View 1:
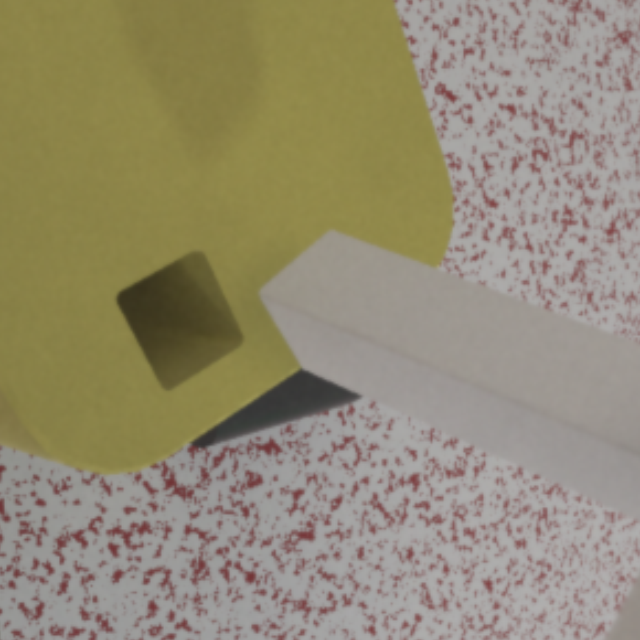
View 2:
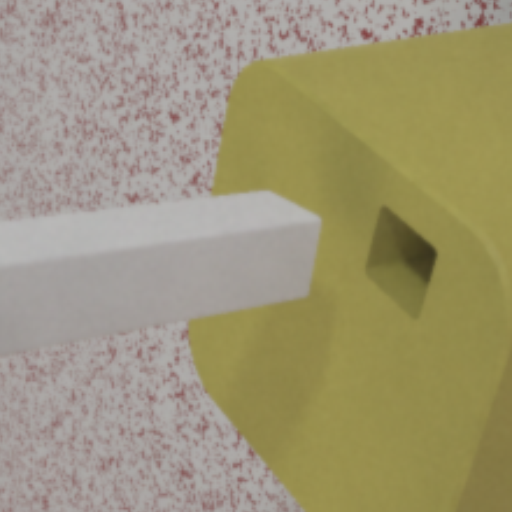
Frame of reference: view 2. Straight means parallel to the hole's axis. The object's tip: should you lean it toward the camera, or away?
toward
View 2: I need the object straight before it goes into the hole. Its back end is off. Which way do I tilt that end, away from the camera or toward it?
Away from the camera.
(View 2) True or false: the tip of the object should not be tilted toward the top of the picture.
False
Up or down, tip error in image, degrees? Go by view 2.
Down 3°
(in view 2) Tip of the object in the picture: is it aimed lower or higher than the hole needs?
lower
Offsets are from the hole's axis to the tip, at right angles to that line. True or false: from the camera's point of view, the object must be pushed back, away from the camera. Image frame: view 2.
False
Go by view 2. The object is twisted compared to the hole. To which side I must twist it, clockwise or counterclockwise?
Clockwise
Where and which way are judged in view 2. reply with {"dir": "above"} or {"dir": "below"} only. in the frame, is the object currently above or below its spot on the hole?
{"dir": "above"}
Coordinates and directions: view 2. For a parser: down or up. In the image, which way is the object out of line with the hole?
up
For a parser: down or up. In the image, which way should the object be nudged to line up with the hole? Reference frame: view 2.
down
